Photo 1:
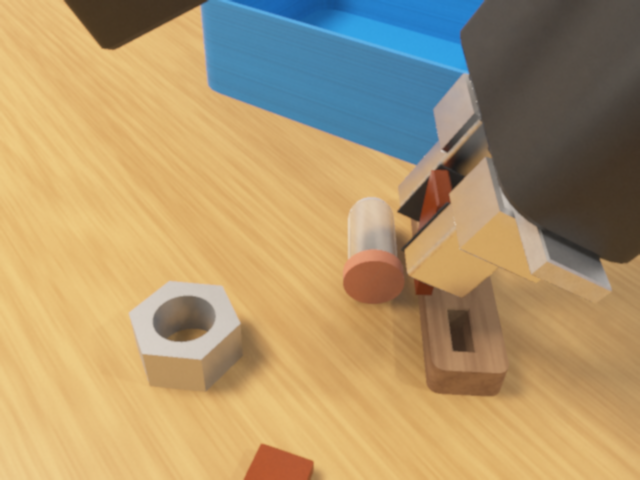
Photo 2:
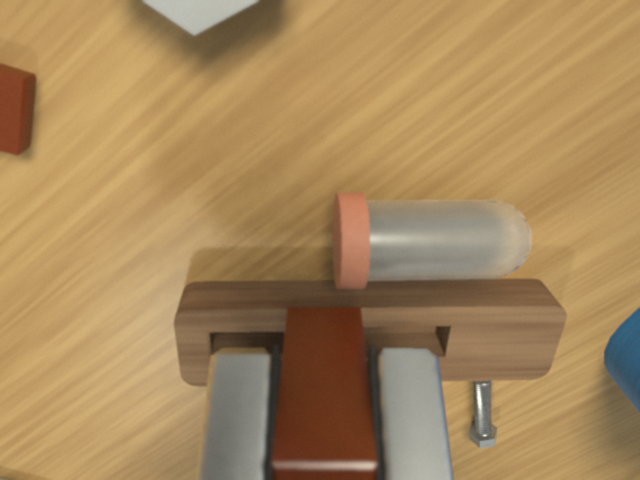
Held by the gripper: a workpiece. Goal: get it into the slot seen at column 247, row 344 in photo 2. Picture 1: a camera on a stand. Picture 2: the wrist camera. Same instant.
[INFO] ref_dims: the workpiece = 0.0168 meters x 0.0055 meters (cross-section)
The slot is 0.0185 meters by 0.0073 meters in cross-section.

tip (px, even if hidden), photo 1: [421, 277]
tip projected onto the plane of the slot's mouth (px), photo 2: [322, 302]
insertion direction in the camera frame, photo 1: [-0.02, 0.74, 0.68]
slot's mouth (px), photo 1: [460, 329]
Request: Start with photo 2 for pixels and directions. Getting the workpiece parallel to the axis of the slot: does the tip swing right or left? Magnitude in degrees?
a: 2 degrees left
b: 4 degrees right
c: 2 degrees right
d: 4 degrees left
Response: d
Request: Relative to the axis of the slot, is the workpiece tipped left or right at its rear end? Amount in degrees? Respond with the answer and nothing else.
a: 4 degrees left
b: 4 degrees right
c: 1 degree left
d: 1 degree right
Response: a
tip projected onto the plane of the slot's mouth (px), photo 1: [419, 287]
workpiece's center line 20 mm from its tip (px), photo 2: [324, 377]
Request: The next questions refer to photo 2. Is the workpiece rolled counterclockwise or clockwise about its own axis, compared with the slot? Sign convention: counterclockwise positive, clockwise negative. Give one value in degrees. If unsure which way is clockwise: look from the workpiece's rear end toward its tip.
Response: 2
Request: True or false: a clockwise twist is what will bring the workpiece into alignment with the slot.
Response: True
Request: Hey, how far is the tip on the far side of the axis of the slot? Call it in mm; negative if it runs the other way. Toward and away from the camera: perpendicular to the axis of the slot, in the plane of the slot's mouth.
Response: -12.6
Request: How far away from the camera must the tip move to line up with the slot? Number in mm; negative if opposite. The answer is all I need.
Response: 12.6
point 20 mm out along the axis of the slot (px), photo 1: [471, 287]
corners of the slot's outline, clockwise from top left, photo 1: [447, 308], [468, 309], [475, 351], [452, 350]
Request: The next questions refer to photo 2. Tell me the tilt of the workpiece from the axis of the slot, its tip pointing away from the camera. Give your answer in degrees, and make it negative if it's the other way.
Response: -1
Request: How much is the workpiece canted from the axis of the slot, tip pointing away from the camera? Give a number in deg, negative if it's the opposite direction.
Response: -1
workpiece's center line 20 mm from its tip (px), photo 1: [430, 237]
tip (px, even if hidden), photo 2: [324, 315]
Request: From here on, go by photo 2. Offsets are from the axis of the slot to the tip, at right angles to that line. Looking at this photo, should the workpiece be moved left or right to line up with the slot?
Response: It should be moved left.
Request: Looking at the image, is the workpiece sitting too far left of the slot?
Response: No
